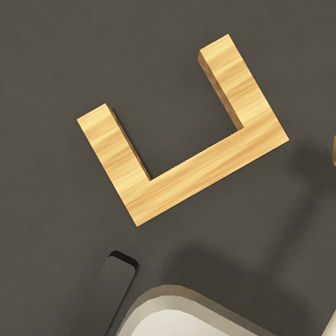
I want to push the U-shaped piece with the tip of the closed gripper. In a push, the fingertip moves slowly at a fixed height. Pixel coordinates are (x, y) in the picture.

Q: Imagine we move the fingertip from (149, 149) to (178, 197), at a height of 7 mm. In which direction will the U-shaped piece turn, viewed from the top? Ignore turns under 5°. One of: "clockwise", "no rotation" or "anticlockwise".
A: anticlockwise
